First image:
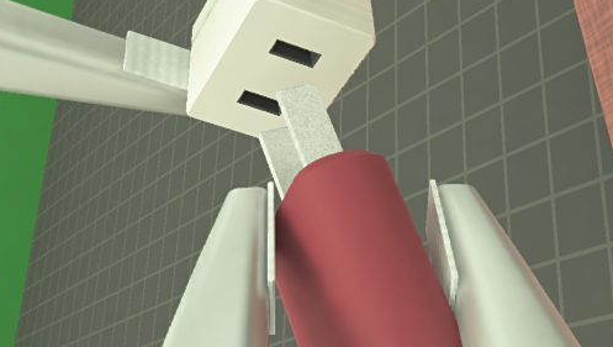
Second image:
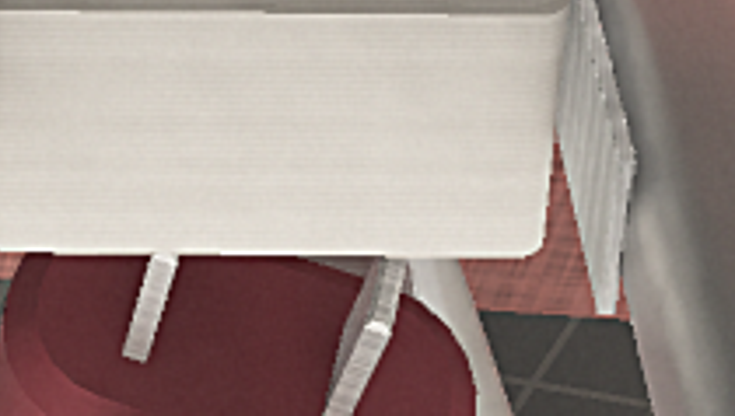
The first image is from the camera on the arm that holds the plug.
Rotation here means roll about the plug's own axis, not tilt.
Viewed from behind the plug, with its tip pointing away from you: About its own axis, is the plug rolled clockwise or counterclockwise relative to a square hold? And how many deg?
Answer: 14.2° clockwise
